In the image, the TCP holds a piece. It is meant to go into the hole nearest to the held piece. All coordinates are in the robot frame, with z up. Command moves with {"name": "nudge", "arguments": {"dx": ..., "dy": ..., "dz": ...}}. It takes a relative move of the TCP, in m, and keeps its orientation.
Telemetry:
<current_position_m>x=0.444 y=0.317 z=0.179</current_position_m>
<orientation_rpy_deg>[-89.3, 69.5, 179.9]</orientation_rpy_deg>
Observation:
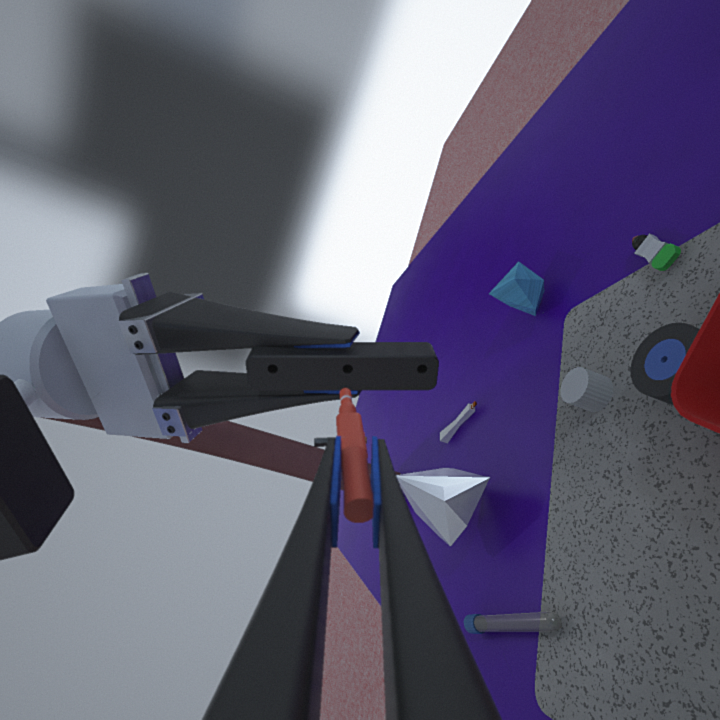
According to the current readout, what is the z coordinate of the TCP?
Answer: 0.179
